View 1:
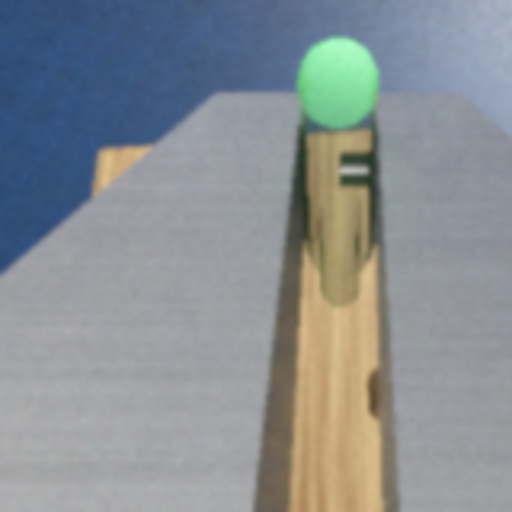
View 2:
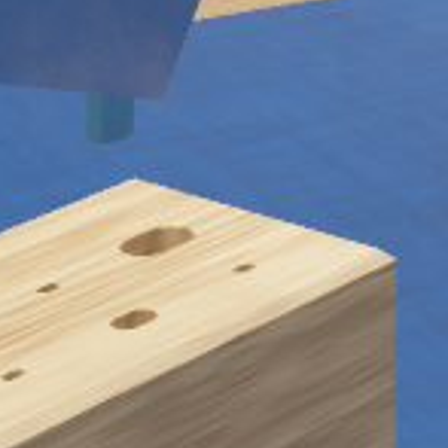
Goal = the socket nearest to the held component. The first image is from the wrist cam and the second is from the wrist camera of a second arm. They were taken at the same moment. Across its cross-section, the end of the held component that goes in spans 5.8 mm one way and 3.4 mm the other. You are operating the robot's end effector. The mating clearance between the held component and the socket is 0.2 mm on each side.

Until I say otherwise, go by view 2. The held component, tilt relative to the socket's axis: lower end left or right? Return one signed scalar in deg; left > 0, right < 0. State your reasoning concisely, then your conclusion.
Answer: Lower end at (109, 135)
10 mm back along its center line: (112, 47)
If it were straight, that would be at (104, 45)
The difference has a component of 7.2 px right
At about 9.47 px/mm, that's 7.2 / 9.47 = 0.8 mm
Its top leans asin(0.8 / 10) = 5° that way, so its lower end points left
So: 5

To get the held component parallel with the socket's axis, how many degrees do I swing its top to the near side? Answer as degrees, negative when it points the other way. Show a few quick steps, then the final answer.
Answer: If it were straight, the held component would be seen about 71° from end-on
It's seen about 66° from end-on
Its top leans 71 - 66 = 5° to the near side, so its lower end points to the far side
So: -5

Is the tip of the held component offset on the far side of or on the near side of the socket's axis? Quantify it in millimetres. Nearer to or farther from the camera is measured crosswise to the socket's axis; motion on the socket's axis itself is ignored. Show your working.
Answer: View 2: lower end at (109, 135), socket at (133, 319)
View 1: lower end at (340, 279), socket at (386, 392)
Let g be the gap along the axis, d the offset away from view 2's camera, and s the offset to the right in view 2
s ≈ -1.5 mm
In view 2 it looks 20.1 mm out along the axis: 0.91 g + 0.41 d = 20.1
In view 1 it looks -2.0 mm across the axis (right is positive): -0.61 d + 0.79 s = -2.0
Solving: g = 21.5 mm, d = 1.3 mm
So: 1.3 mm to the far side
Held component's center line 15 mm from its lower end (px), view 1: (339, 180)
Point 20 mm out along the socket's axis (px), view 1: (364, 285)
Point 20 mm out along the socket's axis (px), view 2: (124, 150)
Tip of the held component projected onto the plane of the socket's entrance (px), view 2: (120, 315)
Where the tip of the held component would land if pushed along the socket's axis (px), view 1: (365, 394)
